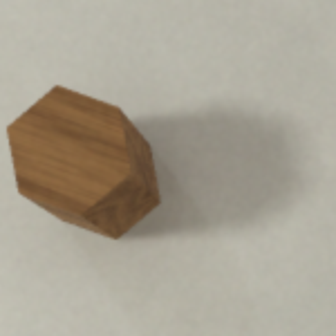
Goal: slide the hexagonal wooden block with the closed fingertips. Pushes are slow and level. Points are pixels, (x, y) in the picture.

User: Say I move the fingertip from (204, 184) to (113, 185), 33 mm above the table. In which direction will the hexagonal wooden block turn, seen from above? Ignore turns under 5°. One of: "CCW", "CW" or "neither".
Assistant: CW

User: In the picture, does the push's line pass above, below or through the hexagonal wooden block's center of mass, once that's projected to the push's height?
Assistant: Below it

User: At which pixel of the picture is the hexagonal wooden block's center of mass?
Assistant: (88, 167)

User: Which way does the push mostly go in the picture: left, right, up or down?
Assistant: left
